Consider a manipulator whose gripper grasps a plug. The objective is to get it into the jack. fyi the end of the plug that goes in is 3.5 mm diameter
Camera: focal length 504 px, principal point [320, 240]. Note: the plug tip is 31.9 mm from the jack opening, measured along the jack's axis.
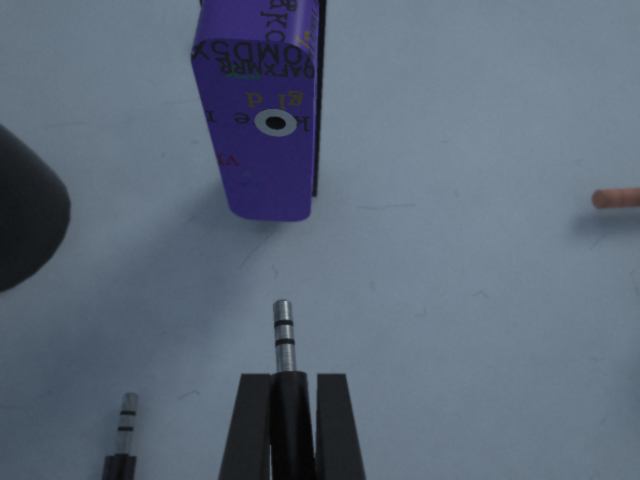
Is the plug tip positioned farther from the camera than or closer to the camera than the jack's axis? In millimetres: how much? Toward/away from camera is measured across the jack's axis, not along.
farther, 12 mm
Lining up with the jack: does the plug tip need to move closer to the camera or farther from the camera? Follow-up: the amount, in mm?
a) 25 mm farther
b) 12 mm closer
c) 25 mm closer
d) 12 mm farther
b
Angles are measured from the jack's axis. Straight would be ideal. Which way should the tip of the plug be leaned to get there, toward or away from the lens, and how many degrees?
Toward the lens, 5°
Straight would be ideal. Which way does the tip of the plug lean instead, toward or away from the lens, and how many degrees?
Away from the lens, 5°
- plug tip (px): [282, 302]
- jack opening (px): [275, 122]
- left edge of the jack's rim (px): [265, 121]
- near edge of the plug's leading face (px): [282, 299]
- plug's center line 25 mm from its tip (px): [291, 444]
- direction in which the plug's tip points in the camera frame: [-0.10, -0.86, 0.51]
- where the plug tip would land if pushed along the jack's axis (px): [294, 160]
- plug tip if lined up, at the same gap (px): [258, 276]
